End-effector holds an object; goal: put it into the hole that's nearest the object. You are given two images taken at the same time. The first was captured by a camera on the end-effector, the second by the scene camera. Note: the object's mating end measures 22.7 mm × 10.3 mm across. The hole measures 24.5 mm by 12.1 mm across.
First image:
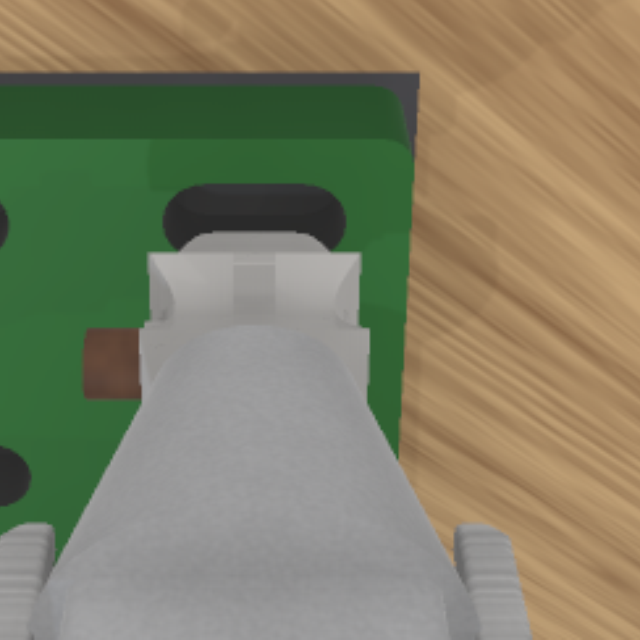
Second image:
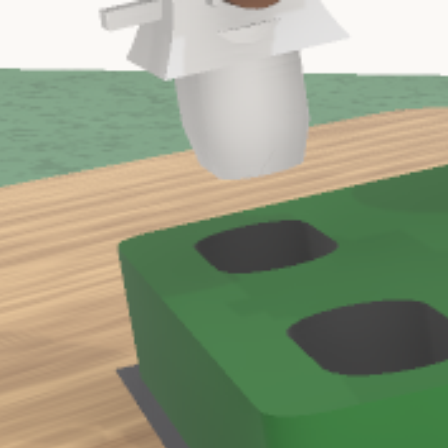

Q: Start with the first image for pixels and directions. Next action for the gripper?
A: It's lined up and straight, so slide it straight in.
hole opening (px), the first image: [254, 222]
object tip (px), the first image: [254, 260]
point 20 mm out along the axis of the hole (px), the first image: [254, 315]
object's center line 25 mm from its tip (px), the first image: [254, 390]
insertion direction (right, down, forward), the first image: [0.00, -0.41, 0.91]
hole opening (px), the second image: [263, 245]
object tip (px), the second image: [250, 161]
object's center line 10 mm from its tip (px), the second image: [234, 62]
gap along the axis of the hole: 8.6 mm
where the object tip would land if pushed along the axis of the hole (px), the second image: [263, 245]
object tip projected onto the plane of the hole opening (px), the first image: [254, 222]
